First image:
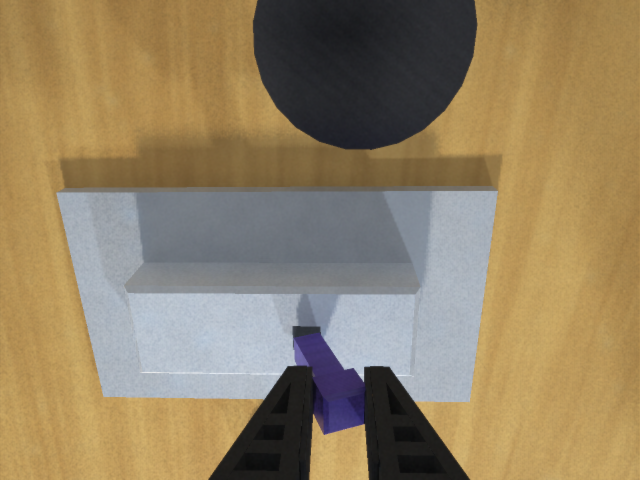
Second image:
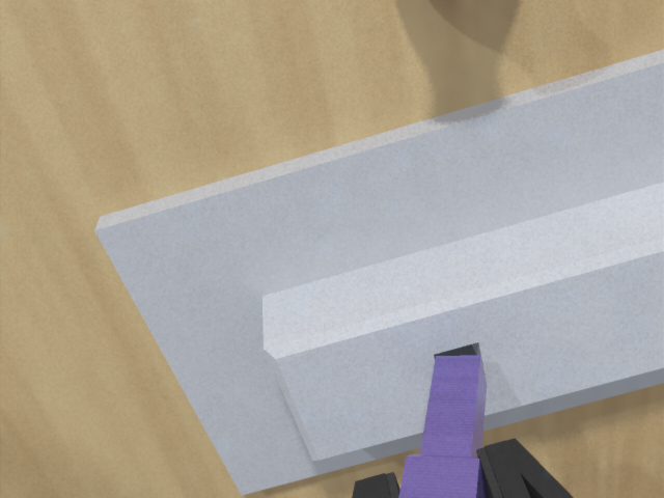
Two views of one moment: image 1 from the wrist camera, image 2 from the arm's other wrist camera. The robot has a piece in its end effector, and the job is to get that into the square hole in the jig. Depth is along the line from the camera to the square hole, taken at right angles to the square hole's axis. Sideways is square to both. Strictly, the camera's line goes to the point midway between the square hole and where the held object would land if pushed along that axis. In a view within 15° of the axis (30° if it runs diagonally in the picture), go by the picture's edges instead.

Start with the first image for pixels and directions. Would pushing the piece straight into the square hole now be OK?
Not yet. Tilt the piece's back end 21° to the left and 5° further from the camera, pivoting on its tip. Shift the piece 1.1 mm nearer to the camera. Then slide it straight in.
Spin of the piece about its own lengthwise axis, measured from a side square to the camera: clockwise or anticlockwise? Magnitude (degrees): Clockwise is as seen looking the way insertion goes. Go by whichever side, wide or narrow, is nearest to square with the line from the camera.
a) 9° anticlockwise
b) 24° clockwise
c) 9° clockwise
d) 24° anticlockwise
b
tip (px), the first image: (307, 346)
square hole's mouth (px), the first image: (306, 338)
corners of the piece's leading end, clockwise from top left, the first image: (293, 337), (319, 332), (320, 355), (294, 361)
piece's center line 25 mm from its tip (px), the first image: (339, 401)
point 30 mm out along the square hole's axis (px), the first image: (299, 413)
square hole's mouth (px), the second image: (459, 364)
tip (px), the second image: (461, 370)
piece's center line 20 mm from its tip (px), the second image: (449, 472)
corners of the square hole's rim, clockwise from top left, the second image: (433, 354), (478, 342), (485, 374), (441, 386)
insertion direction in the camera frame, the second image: [-0.10, -0.54, 0.83]
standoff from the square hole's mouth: 2.6 mm
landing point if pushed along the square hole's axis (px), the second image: (457, 360)
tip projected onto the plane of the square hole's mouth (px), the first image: (307, 341)
